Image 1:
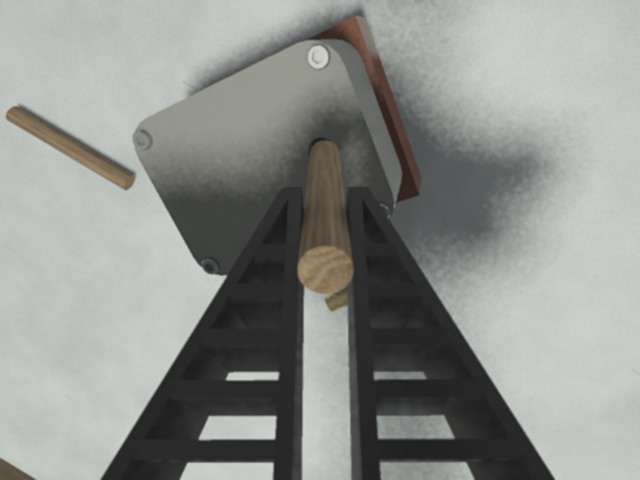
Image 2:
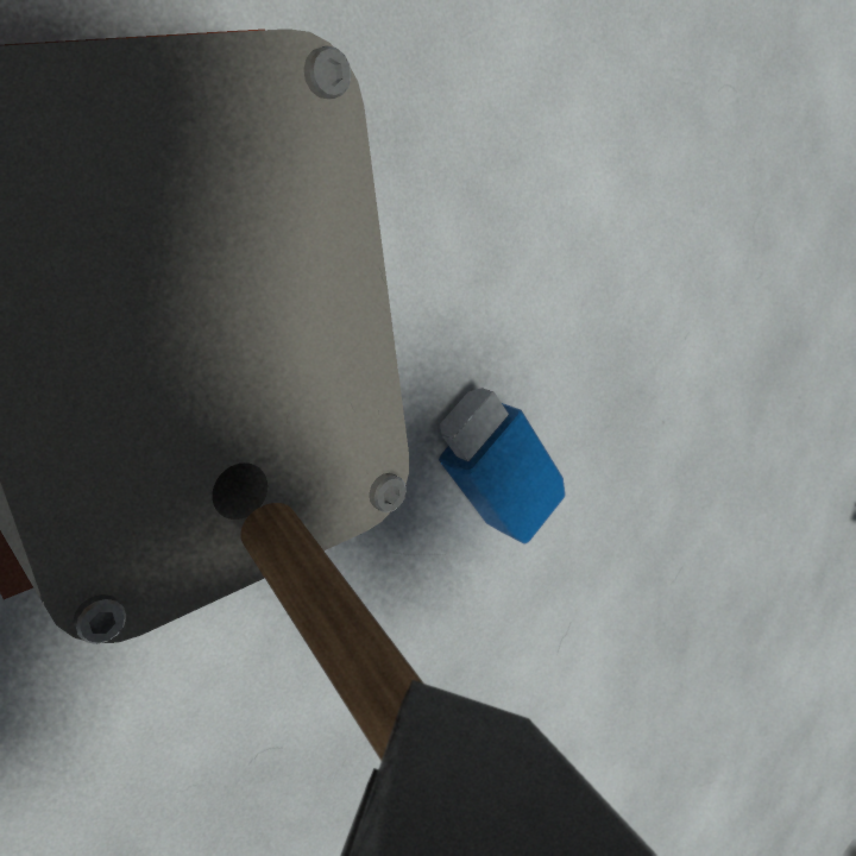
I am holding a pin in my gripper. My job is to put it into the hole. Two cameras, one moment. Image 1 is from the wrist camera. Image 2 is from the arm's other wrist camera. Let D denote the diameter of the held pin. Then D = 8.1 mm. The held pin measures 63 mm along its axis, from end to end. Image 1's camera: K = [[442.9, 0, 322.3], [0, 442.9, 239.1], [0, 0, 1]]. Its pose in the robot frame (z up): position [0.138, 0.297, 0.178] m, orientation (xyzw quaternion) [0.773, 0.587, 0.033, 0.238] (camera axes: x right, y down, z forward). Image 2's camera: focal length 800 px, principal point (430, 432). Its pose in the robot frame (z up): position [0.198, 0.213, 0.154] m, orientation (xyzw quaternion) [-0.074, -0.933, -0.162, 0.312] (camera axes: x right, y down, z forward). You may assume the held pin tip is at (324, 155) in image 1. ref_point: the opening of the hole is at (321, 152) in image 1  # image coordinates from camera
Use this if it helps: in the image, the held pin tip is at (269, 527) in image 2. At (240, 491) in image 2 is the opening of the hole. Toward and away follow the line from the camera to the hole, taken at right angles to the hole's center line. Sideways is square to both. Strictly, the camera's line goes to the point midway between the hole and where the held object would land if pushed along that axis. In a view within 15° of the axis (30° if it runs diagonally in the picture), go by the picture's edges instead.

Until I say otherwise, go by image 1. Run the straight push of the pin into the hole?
Not yet. Swing the pin's rear end 13° left, pivoting on its tip. Shift the pin 0.3 cm left and 0.1 cm down in the image. Then push it straight in.

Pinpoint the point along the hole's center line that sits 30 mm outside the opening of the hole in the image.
(291, 182)

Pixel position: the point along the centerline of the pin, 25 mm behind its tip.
(325, 185)

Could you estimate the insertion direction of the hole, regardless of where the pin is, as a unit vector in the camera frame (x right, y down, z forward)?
[0.23, -0.41, 0.88]

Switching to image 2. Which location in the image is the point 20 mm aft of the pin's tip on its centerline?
(333, 620)

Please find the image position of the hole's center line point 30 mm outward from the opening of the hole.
(353, 573)

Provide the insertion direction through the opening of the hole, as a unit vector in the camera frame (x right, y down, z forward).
[-0.61, -0.26, 0.75]

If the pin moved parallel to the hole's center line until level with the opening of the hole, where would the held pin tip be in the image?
(244, 509)

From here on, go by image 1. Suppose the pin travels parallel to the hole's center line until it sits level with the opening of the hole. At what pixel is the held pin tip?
(330, 148)
